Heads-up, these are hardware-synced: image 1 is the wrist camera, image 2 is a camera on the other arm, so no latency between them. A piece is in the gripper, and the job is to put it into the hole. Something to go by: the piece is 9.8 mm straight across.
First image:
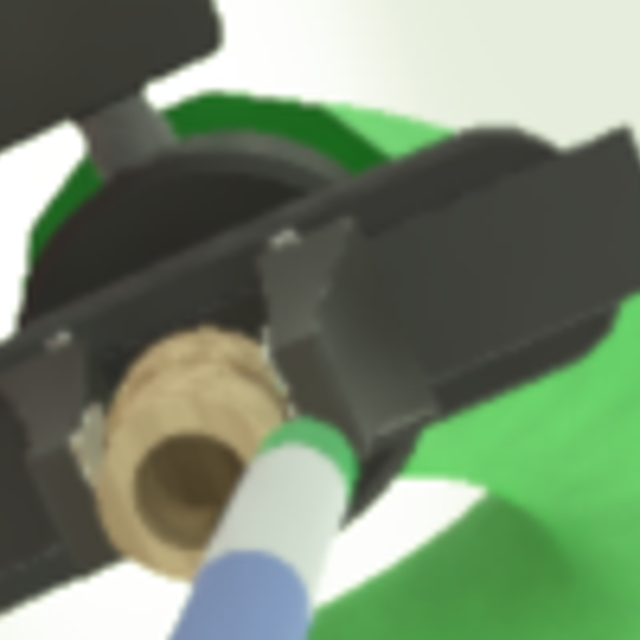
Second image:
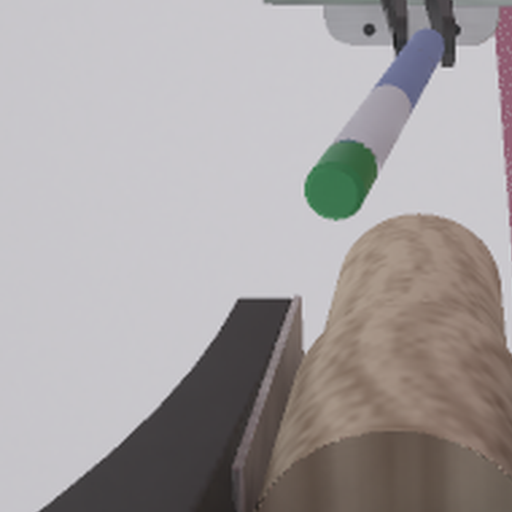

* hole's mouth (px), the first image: (192, 491)
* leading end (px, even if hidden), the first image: (305, 466)
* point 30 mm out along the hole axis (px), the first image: (179, 546)
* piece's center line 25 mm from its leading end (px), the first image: (281, 526)
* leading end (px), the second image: (333, 193)
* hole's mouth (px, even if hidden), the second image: (419, 290)
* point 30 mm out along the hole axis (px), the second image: (426, 206)
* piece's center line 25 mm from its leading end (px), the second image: (362, 146)
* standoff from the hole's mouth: 30 mm
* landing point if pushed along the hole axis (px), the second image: (304, 274)
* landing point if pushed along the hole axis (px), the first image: (305, 419)
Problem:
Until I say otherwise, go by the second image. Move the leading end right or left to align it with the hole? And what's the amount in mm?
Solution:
15 mm right
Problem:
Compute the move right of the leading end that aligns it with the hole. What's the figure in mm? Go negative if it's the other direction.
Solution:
15
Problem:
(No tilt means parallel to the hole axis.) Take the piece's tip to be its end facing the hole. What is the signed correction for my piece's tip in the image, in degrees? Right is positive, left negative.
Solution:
5°
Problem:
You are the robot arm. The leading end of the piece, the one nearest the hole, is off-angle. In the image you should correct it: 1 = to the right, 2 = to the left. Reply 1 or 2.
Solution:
1
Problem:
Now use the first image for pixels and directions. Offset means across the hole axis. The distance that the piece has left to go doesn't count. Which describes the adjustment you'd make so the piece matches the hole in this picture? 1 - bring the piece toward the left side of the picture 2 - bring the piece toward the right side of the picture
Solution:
1
